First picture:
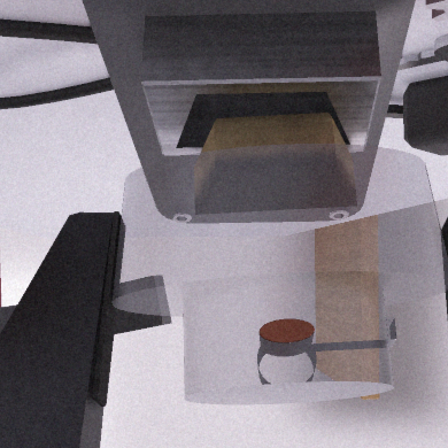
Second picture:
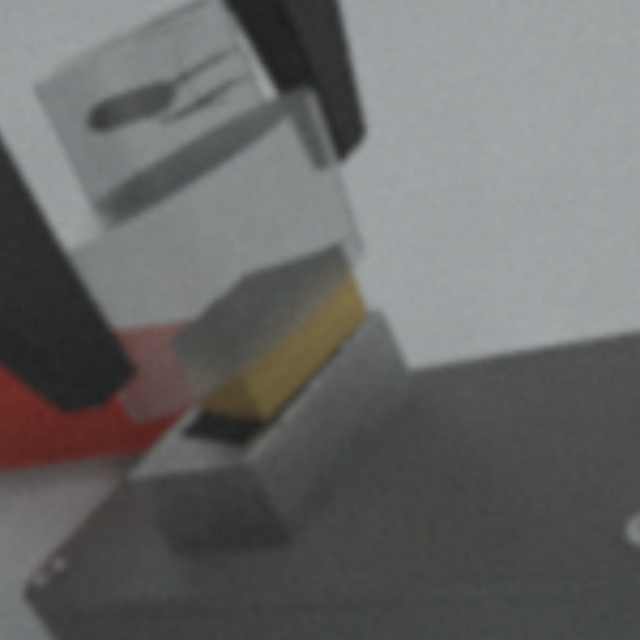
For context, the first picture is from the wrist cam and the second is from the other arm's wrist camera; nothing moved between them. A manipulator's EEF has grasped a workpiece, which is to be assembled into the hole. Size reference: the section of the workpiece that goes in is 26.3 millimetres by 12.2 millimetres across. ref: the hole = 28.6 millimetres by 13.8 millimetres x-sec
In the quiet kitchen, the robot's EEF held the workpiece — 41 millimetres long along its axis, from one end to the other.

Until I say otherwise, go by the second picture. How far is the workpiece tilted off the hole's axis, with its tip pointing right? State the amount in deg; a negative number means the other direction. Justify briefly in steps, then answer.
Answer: Tip at (280, 371)
30 mm back along its center line: (174, 133)
If it were straight, that would be at (163, 139)
The difference has a component of 12.5 px right
At about 9.11 px/mm, that's 12.5 / 9.11 = 1.4 mm
Its tail end leans asin(1.4 / 30) = 3° that way, so its tip points left
So: -3

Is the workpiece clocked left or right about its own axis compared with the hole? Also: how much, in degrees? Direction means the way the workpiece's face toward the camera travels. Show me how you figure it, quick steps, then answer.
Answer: Across its tip, its midline runs from (243, 377) to (319, 365)
Matched to the hole, that would run from (243, 377) to (319, 365)
So it's rolled about 0°
So: 0°

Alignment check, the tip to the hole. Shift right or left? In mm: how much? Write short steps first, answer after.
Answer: Tip at (280, 371), hole at (258, 387)
Gap along the axis ≈ 0.8 mm
Pushed straight in, it lands at (283, 377)
Its miss has a component of 27.2 px right
Scale that way ≈ 8.26 px/mm
Offset = 27.2 / 8.26 = 3.3 mm
So: Left, 3.3 mm
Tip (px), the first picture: (272, 136)
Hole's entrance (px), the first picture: (262, 121)
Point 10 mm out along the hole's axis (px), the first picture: (262, 178)
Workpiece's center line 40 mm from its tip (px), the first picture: (288, 387)
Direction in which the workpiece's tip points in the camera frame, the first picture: [-0.05, -0.95, 0.32]
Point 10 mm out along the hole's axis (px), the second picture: (221, 315)
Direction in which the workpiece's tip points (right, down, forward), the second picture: [0.35, 0.82, 0.44]
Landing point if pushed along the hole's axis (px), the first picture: (272, 132)
